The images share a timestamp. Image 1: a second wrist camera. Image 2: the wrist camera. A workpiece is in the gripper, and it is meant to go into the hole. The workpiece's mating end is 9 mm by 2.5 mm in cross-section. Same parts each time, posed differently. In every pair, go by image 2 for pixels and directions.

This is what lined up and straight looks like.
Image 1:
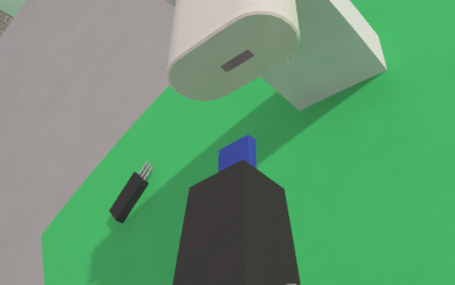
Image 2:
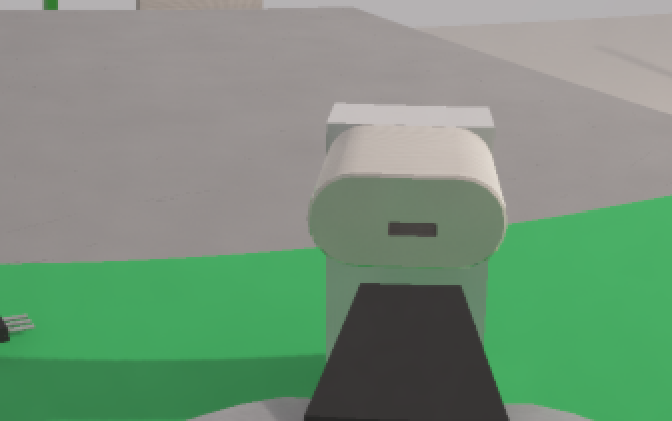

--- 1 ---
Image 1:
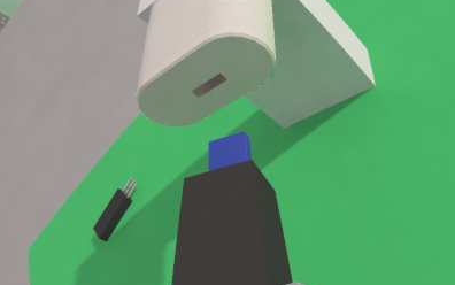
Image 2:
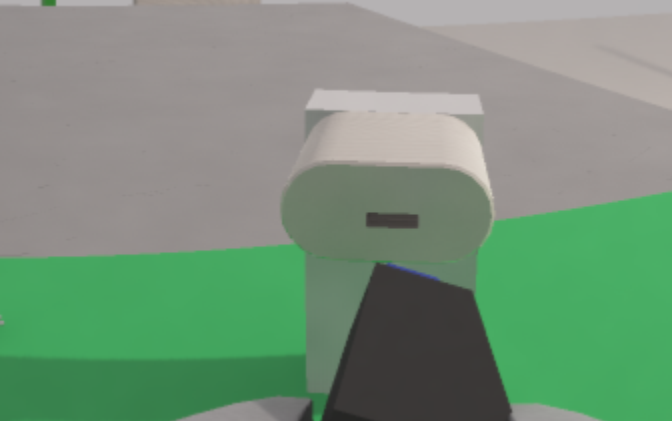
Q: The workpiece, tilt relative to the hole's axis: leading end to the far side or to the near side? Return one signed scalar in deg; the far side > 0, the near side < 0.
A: -4
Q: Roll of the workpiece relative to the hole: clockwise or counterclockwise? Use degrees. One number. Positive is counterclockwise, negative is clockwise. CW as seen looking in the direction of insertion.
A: -17
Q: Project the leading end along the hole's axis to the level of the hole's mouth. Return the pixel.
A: (412, 237)
